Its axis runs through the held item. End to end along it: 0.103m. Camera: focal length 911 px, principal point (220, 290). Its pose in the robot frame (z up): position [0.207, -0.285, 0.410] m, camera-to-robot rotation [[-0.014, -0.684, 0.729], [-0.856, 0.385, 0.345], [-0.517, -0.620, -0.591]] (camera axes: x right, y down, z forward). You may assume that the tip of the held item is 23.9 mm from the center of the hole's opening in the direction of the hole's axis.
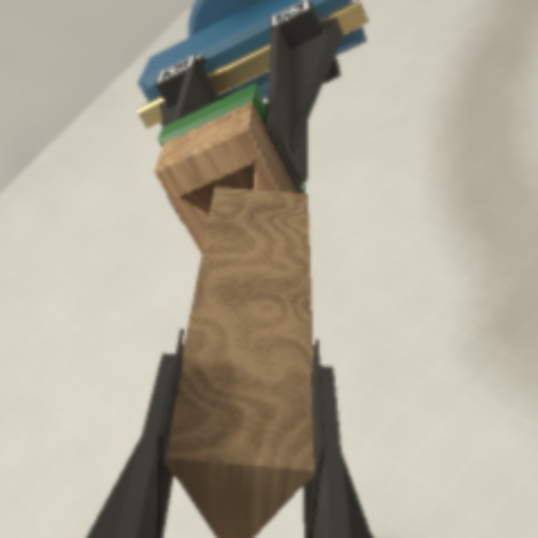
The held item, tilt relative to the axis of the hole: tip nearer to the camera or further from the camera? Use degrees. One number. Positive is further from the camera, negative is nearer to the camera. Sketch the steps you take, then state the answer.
Tip at (259, 215)
50 mm back along its center line: (251, 318)
If it were straight, that would be at (251, 319)
The difference has a component of 0.5 px nearer to the camera
At about 4.25 px/mm, that's 0.5 / 4.25 = 0.1 mm
Its rear end leans asin(0.1 / 50) = 0° that way
Answer: 0
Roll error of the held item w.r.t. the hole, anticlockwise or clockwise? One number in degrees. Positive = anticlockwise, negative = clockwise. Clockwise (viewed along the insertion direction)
-30
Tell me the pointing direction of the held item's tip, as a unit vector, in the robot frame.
[0.97, 0.05, -0.25]
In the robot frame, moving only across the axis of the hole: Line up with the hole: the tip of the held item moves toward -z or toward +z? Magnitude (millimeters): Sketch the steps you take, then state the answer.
Move to the right ≈ -8.6 mm, along [-0.10, -0.81, -0.57]
Move further from the camera ≈ 7.9 mm, along [-0.23, 0.58, -0.78]
z: -8.6 × -0.57 + 7.9 × -0.78 = -1.3 mm
Answer: 1.3 mm -z
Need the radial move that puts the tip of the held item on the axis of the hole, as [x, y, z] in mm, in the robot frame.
[-1.0, 11.6, -1.2]
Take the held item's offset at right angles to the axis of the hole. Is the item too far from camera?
No
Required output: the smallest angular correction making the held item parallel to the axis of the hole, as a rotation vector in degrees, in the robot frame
[0, 0, 0]
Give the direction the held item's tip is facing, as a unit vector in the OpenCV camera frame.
[0.07, -0.49, 0.87]
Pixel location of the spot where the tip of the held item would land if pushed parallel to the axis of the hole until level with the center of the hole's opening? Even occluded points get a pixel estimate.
(262, 178)
